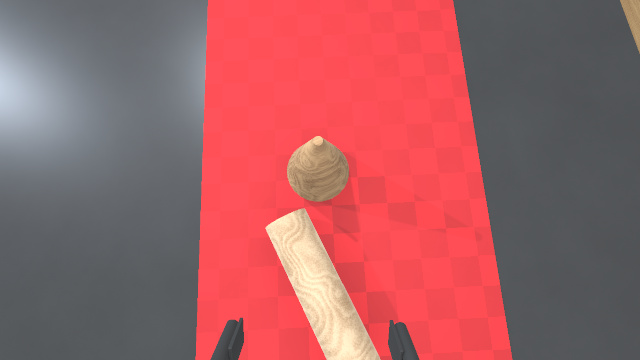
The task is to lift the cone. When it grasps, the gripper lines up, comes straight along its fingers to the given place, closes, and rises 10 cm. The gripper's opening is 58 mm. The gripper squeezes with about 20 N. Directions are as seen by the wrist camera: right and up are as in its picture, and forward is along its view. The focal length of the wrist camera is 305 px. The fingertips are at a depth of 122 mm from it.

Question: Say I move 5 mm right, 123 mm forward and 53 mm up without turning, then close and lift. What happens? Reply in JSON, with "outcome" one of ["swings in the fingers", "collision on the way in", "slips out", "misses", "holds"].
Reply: {"outcome": "misses"}

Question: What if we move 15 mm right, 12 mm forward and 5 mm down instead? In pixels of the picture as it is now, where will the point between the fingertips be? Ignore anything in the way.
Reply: [351, 329]

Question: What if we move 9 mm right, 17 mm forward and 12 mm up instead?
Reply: [336, 286]

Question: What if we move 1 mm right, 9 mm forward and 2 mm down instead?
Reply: [317, 325]

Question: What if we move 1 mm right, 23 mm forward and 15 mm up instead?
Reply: [319, 275]

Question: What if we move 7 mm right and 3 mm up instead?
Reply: [332, 323]

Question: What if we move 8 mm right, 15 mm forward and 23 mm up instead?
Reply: [334, 263]

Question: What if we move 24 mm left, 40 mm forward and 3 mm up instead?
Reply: [271, 286]

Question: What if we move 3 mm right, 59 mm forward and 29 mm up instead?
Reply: [322, 232]
